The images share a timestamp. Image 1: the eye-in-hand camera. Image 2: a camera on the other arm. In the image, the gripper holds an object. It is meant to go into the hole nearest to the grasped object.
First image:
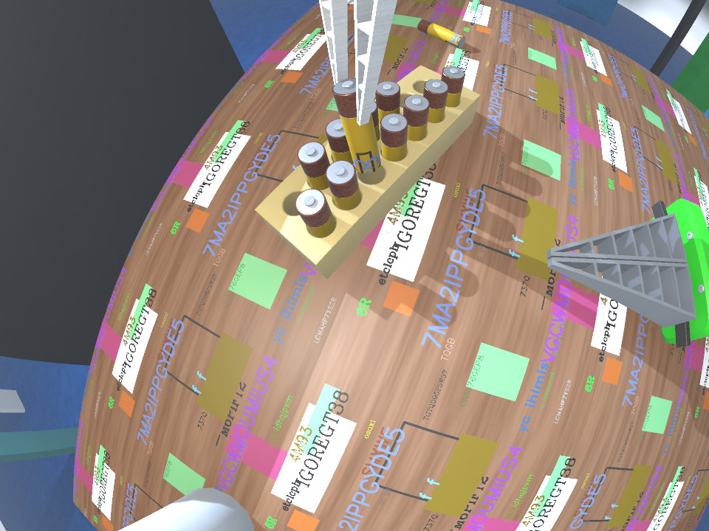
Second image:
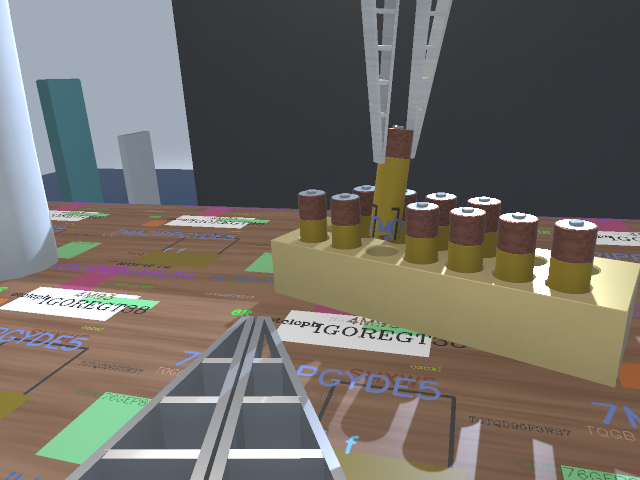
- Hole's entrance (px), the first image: [371, 172]
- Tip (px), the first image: [367, 164]
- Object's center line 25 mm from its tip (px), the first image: [359, 129]
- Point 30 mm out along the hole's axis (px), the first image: [367, 137]
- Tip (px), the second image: [384, 237]
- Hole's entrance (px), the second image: [382, 250]
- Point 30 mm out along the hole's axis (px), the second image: [381, 188]
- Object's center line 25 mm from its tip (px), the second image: [390, 184]
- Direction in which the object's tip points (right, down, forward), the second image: [-0.09, 0.97, 0.22]
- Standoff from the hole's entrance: 6 mm
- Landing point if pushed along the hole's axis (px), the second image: [384, 249]
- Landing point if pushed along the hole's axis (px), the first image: [368, 170]

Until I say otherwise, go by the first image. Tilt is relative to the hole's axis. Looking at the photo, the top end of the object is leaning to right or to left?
left

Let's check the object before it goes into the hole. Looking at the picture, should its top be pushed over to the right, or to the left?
Right

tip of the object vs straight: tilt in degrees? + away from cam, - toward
-9°

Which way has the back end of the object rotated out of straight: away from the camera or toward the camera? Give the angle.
Away from the camera, 9°

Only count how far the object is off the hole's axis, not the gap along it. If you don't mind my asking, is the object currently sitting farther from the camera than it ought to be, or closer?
farther

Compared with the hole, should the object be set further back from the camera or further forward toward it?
Further forward

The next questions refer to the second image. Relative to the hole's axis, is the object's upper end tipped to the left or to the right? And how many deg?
7° right

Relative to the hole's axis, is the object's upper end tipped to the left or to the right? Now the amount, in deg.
7° right

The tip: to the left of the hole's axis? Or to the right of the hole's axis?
Right
